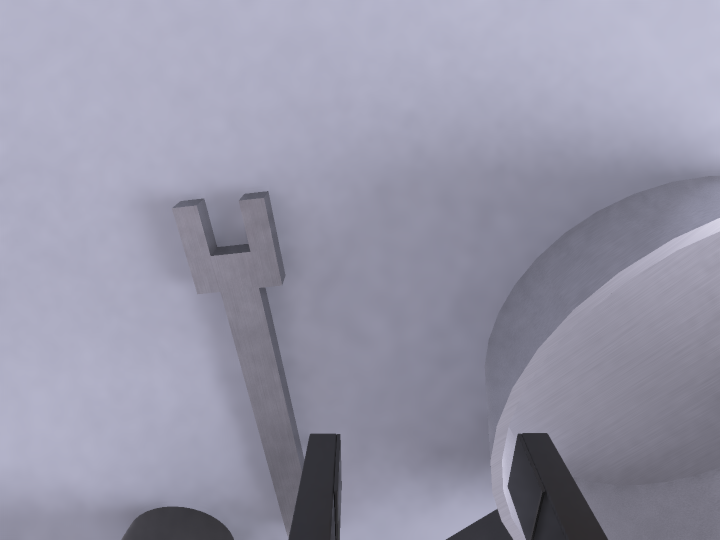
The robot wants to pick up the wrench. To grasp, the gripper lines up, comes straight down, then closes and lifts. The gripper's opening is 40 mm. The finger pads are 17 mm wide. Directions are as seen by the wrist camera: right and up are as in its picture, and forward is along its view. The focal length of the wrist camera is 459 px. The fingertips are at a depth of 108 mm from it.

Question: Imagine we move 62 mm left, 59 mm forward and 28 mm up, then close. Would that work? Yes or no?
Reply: Yes

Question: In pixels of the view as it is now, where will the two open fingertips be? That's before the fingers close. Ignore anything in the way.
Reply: (177, 316) and (287, 316)

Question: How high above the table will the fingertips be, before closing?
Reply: 5 mm

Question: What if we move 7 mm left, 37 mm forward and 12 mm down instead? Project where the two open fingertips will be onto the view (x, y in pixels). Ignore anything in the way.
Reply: (324, 449) and (451, 449)

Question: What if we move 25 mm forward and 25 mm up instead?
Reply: (343, 338) and (482, 338)

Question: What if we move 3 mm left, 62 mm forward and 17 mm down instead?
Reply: (341, 437) and (449, 437)

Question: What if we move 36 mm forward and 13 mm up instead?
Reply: (346, 370) and (473, 370)

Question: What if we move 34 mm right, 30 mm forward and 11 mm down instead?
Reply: (460, 456) and (594, 456)

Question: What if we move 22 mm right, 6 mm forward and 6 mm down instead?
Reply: (432, 477) and (595, 477)

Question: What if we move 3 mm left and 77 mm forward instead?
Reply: (342, 381) and (441, 381)
